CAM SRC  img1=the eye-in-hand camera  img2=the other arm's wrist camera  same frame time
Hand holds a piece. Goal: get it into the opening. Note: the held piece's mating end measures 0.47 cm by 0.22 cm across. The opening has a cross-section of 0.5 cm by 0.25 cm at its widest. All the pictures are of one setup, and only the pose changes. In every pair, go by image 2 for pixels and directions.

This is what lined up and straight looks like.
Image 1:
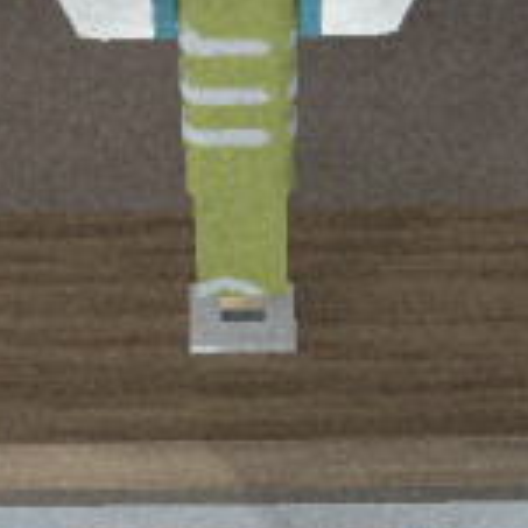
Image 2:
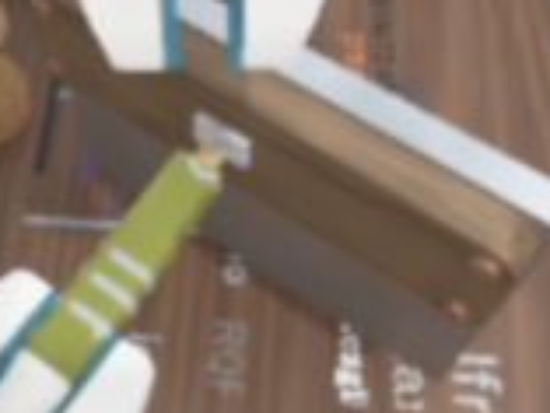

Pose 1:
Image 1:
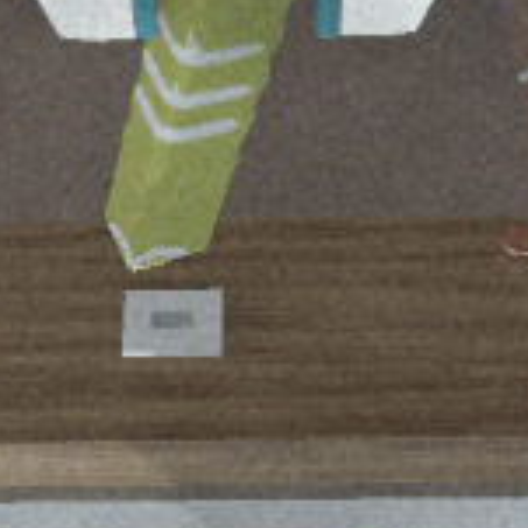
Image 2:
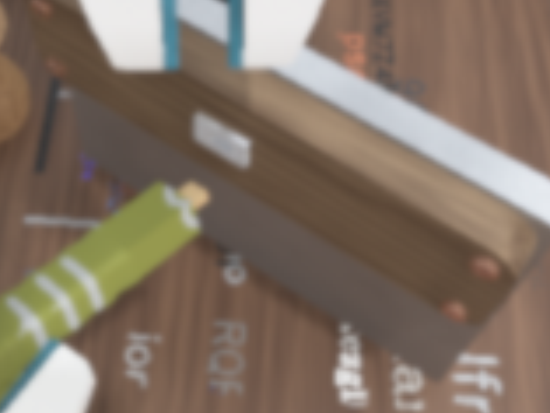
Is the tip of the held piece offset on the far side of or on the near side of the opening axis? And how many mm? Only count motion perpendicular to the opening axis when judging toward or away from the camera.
1 mm to the near side
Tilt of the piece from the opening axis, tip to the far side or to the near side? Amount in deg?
4° to the far side
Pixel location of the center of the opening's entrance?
[220, 142]
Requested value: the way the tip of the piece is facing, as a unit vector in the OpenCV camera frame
[0.74, -0.49, 0.47]

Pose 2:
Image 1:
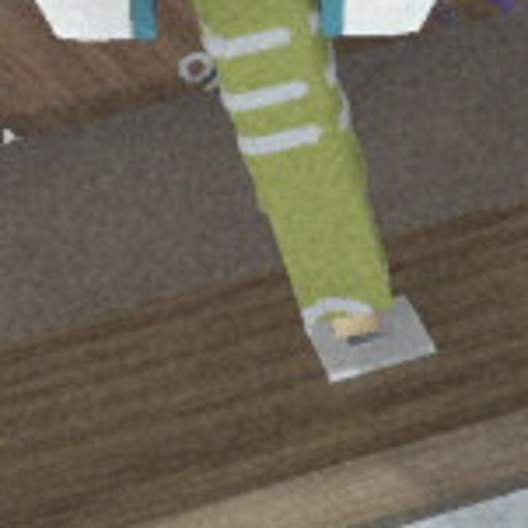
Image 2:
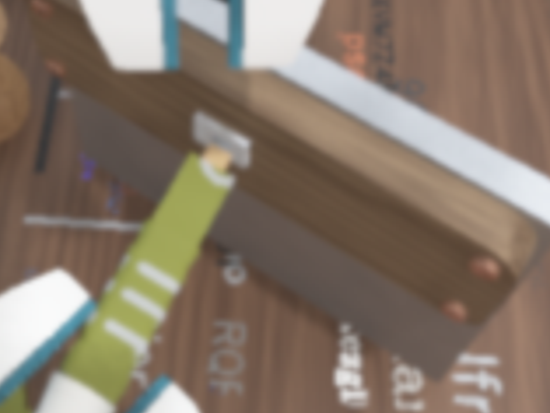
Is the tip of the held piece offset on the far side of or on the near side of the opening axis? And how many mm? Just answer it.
1 mm to the near side
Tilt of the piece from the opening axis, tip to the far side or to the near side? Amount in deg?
3° to the far side
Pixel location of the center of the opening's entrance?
[220, 142]
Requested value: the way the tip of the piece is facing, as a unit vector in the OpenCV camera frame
[0.46, -0.73, 0.50]

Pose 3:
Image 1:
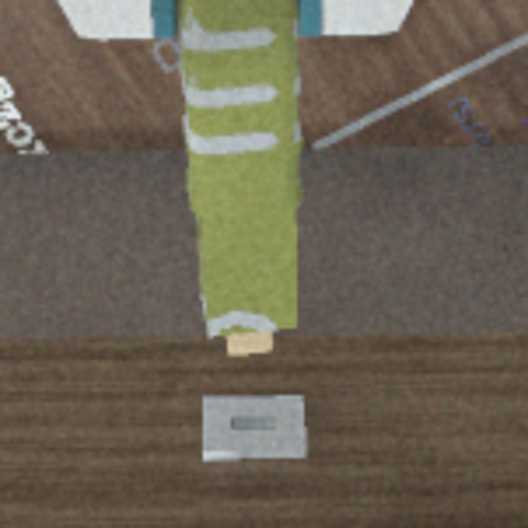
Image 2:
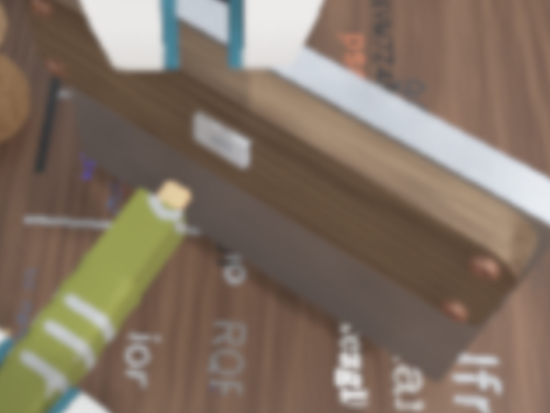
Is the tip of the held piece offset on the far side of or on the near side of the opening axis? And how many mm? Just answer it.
4 mm to the near side
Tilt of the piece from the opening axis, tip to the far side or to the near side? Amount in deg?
3° to the far side
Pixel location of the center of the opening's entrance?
[220, 142]
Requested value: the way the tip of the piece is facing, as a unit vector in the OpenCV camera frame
[0.56, -0.67, 0.49]

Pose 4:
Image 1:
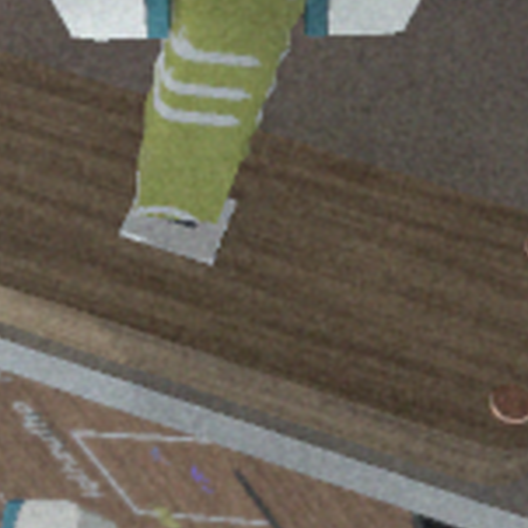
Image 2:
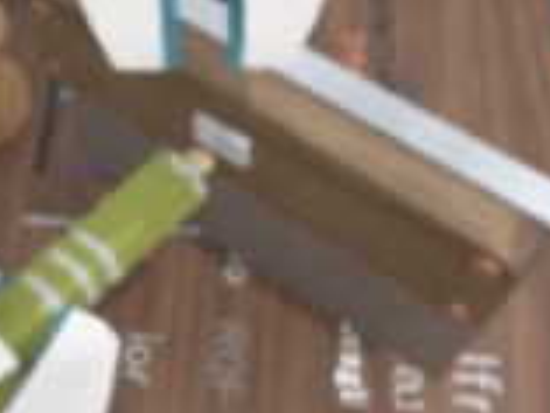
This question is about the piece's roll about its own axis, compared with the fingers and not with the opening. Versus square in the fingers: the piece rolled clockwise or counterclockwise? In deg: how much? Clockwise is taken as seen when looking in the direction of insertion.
2° clockwise
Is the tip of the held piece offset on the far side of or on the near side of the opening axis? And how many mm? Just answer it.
3 mm to the near side
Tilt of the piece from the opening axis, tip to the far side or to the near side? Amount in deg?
4° to the far side
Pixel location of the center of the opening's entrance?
[220, 142]
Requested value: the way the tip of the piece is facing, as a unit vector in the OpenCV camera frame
[0.68, -0.55, 0.49]
